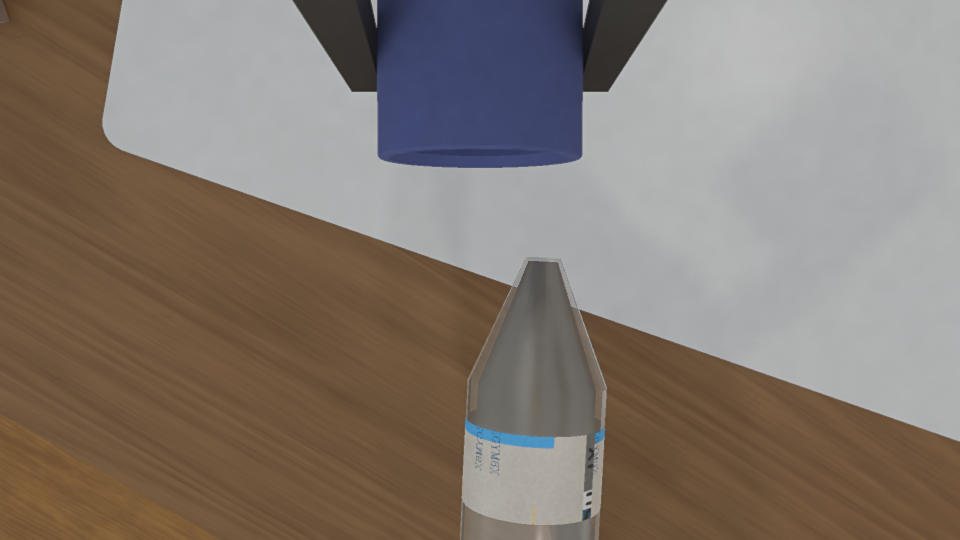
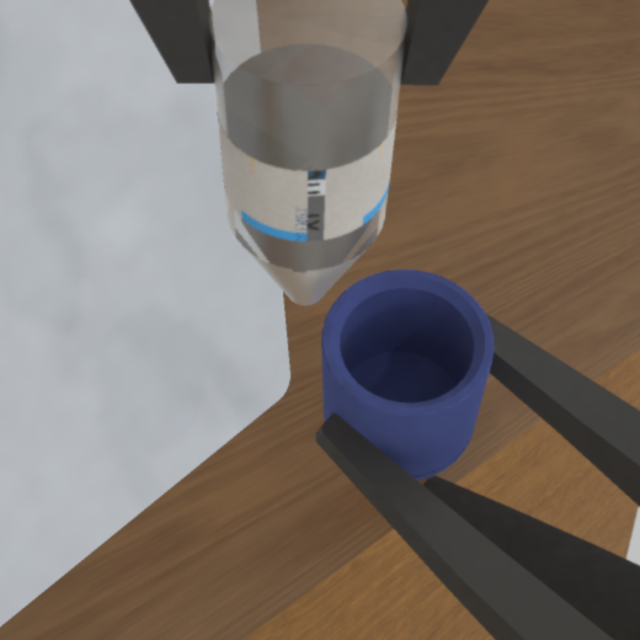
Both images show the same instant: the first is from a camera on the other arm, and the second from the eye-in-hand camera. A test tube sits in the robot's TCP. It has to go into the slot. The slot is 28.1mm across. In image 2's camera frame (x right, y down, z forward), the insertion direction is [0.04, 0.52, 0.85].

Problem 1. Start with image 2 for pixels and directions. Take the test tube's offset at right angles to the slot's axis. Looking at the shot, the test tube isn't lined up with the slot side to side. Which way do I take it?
Right

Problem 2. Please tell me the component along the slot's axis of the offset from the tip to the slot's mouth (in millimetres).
18 mm

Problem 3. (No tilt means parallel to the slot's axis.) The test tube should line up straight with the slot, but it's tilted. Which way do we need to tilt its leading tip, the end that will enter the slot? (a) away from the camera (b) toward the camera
a

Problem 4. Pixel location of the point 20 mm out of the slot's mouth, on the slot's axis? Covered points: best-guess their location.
(413, 284)

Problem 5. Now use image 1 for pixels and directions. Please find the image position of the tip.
(543, 257)

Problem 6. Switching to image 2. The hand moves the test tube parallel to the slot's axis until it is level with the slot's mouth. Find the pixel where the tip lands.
(307, 338)

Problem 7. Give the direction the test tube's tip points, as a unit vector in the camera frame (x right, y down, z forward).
[0.00, 0.55, 0.83]

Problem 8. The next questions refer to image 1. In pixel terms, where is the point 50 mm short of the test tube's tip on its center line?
(530, 507)

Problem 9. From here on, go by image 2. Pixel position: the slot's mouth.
(407, 338)

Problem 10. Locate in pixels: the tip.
(305, 291)

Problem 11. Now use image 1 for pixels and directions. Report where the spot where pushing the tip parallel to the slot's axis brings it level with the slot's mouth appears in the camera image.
(543, 167)

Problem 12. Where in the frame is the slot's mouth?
(479, 159)

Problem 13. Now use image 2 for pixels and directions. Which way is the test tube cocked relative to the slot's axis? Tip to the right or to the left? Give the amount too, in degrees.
left, 2°

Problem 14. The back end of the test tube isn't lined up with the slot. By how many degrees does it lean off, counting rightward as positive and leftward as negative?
+2°

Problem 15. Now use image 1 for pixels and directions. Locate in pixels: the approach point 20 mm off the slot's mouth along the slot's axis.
(479, 272)

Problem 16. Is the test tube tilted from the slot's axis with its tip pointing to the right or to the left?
right

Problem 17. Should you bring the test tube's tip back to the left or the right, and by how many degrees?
The left, 3°
